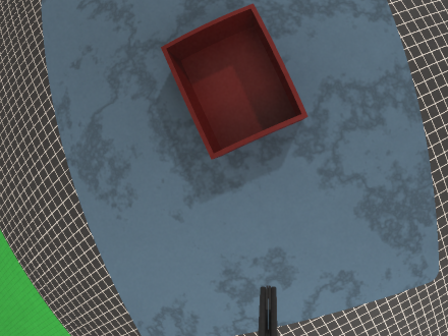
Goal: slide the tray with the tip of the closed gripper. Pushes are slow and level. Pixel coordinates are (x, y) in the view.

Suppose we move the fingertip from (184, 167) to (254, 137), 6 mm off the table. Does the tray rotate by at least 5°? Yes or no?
Yes

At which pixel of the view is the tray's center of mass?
(235, 83)

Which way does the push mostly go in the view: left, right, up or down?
right
